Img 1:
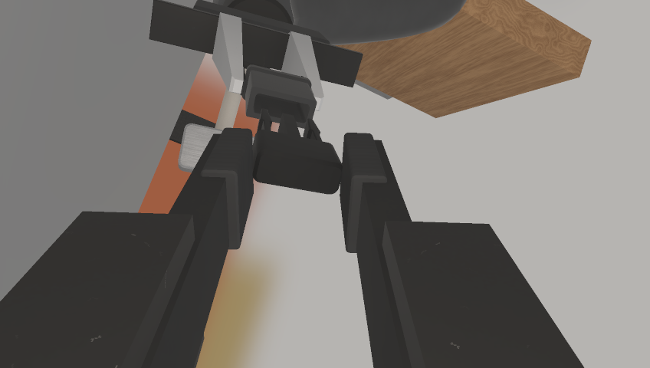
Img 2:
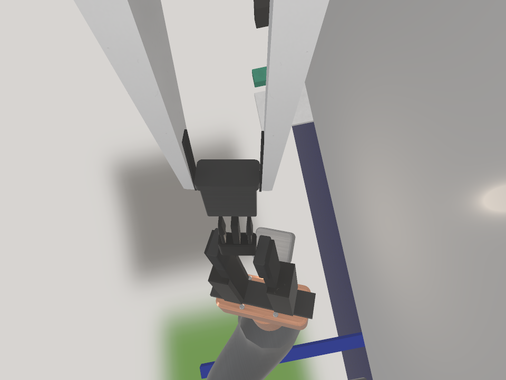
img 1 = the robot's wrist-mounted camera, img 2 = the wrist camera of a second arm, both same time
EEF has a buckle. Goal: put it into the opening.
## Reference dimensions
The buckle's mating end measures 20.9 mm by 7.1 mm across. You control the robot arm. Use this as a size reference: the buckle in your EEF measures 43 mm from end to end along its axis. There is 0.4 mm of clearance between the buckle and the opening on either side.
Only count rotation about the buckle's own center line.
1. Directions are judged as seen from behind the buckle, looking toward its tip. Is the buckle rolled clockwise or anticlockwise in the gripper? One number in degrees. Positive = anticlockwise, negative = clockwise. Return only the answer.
-13
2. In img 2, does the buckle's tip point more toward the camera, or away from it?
toward
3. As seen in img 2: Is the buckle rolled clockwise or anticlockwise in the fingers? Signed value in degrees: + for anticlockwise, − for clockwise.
13
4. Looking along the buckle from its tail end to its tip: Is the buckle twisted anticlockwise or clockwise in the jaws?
clockwise
